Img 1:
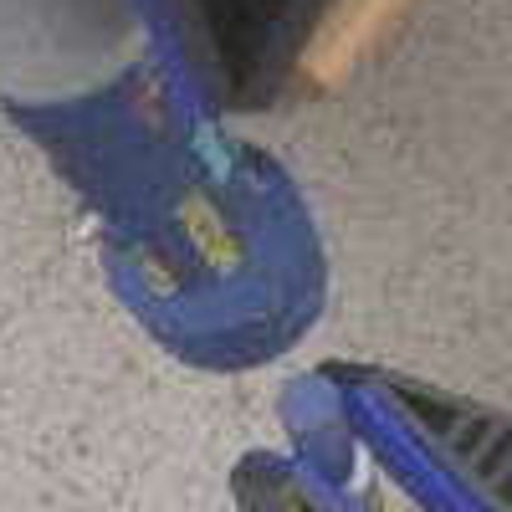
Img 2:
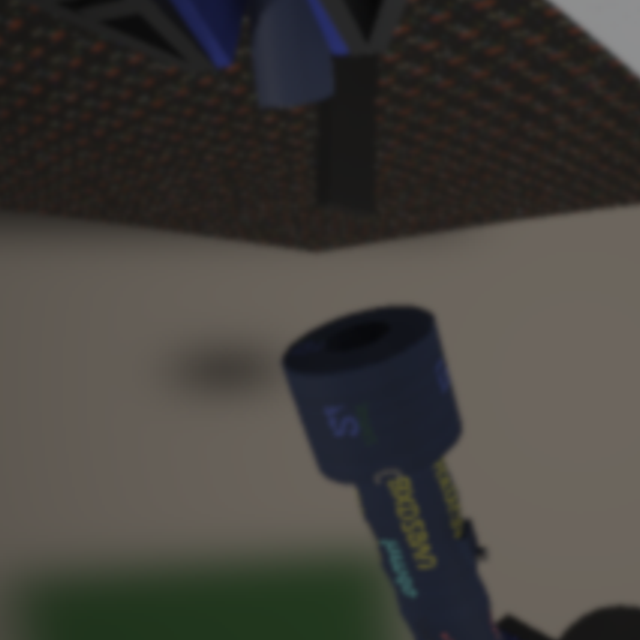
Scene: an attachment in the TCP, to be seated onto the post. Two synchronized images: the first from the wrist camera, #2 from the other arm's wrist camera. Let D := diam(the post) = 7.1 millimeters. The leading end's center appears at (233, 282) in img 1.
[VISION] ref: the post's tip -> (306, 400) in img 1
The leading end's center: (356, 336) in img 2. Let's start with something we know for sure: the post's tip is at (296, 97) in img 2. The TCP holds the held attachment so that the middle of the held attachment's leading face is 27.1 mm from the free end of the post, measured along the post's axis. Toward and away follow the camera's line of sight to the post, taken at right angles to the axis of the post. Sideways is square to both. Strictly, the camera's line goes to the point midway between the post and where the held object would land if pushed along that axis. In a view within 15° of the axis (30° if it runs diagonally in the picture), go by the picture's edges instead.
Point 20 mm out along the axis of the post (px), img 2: (324, 288)
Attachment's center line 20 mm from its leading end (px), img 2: (404, 487)
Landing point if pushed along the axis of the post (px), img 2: (322, 89)
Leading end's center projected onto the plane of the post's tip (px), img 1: (278, 401)
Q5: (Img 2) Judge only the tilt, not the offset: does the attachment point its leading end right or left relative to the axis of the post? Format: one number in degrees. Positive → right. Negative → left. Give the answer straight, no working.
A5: -6
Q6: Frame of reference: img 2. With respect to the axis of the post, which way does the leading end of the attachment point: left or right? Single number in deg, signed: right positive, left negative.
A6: -6
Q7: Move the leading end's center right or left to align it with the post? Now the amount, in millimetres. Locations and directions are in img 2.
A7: Left, 3 mm
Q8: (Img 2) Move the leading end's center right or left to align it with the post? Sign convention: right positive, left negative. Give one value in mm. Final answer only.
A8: -3
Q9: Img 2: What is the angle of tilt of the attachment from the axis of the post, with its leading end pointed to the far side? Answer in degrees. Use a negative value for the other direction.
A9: +10
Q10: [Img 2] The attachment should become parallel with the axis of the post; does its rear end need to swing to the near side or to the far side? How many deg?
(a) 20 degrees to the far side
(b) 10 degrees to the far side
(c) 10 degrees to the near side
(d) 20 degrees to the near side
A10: b
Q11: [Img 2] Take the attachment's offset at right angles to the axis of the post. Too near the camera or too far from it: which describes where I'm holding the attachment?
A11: Too far from it.
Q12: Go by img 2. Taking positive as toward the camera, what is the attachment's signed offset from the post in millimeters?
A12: -2 mm
